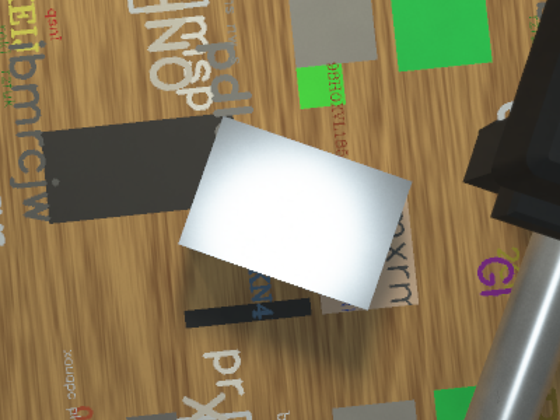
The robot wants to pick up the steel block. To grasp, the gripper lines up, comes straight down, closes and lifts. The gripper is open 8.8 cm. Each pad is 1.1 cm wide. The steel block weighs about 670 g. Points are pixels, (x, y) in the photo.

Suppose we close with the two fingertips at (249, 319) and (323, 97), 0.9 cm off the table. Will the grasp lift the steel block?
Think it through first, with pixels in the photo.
Way in: clear.
The fingers overlap it by 1.6 cm from their tips.
Width at the pads: 4.8 cm
Once gripped, the pads press on it head-on.
Weight: about 670 g
Center of mass: (294, 214), 0.4 cm horizontally from the middle of where it's gripped
The pads can hold that.
Answer: Yes
